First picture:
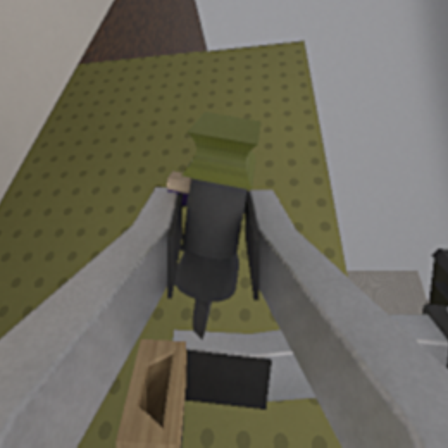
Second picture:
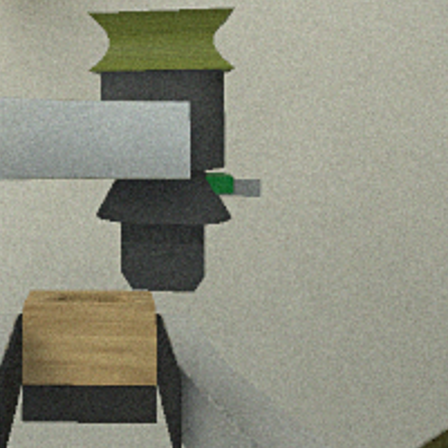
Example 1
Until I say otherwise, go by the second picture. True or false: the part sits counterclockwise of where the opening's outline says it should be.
False.
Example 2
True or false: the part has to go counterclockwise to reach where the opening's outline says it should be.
True.
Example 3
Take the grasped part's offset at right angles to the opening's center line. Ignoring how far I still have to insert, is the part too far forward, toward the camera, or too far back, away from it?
It's too far forward.
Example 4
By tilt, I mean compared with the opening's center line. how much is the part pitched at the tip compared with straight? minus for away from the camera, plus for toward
-6°
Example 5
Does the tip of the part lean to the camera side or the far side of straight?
It leans to the far side, by 6°.
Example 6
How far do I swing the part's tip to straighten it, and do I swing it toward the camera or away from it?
6°, toward the camera
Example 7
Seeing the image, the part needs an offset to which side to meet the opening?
The left
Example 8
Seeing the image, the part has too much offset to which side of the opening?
The right
